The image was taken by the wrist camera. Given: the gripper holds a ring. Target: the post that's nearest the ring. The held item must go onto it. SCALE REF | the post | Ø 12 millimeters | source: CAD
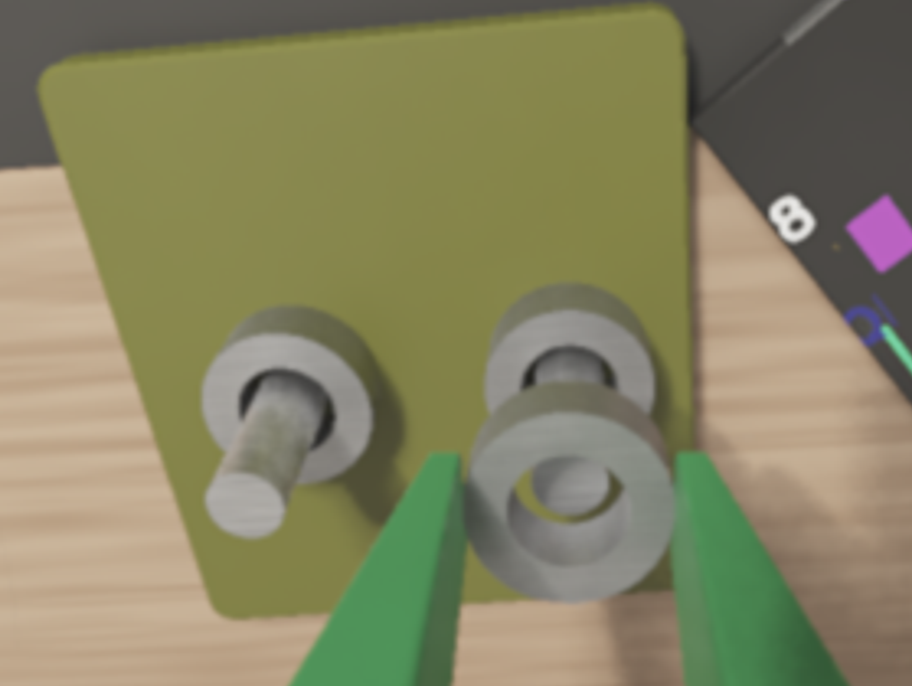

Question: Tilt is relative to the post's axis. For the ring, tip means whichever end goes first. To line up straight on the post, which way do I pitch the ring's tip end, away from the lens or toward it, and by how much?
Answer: Toward the lens, 6°
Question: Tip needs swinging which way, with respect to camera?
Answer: Toward the camera.
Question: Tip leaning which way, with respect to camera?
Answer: Away from the camera.
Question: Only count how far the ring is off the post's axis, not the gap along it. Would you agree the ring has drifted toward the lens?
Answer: Yes
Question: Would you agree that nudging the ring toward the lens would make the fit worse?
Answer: Yes
